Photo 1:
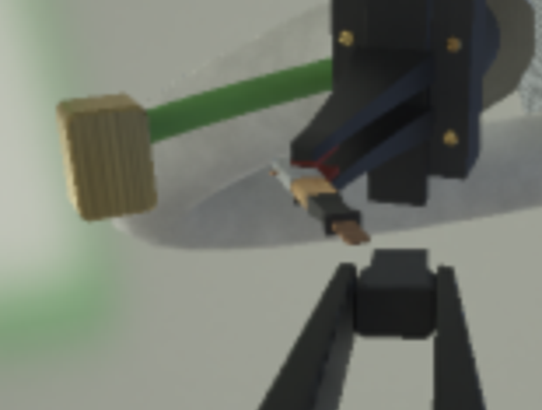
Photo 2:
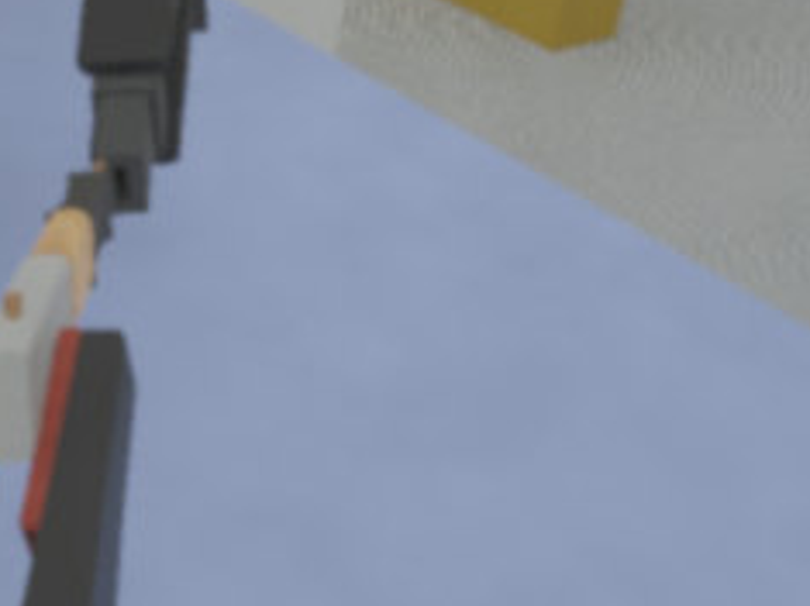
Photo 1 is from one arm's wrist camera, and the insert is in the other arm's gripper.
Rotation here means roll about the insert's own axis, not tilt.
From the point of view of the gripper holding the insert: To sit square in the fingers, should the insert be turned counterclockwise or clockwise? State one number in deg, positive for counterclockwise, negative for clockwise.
-1
